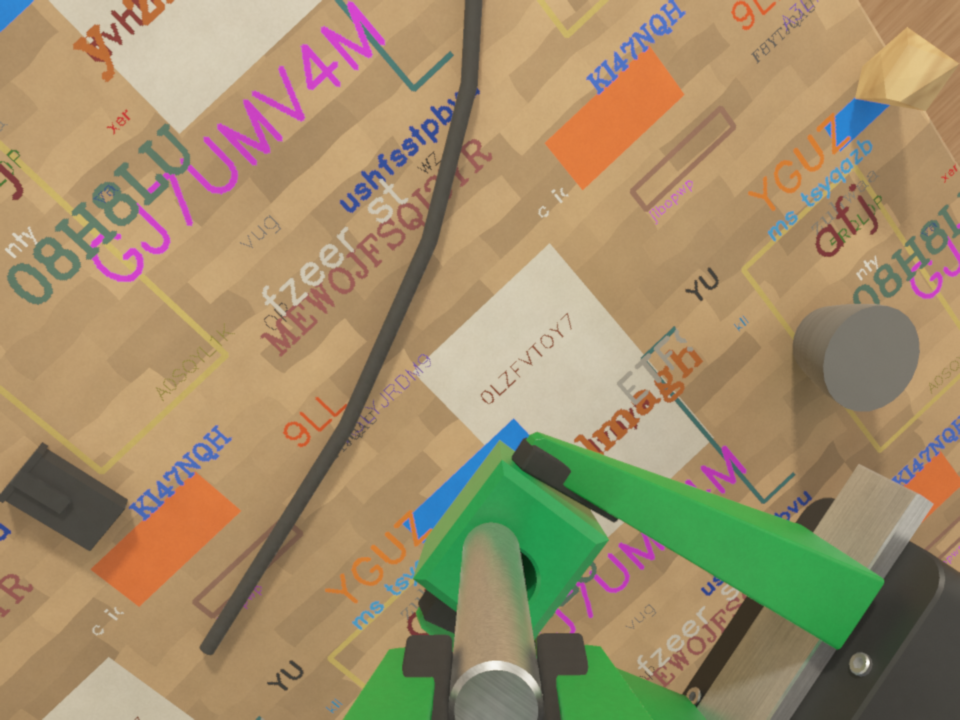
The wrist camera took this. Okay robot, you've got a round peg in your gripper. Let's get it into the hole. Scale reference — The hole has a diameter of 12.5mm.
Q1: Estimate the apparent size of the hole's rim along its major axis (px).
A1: 66 px

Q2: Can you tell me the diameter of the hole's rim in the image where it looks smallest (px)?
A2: 65 px

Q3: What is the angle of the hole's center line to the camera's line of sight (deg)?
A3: 14.6°

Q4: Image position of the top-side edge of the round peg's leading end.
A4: (491, 525)

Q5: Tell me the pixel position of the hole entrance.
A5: (504, 580)

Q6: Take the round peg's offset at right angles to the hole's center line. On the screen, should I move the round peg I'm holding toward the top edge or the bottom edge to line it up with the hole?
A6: bottom

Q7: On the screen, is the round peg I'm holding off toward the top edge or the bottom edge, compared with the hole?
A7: top

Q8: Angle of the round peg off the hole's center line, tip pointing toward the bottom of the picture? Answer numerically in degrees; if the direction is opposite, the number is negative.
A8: -1.8

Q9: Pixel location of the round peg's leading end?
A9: (491, 549)

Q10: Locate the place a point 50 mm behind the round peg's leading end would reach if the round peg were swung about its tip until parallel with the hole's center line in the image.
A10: (492, 635)

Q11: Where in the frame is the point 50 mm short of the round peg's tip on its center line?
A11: (494, 647)

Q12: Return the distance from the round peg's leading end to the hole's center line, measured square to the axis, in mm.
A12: 7.0 mm
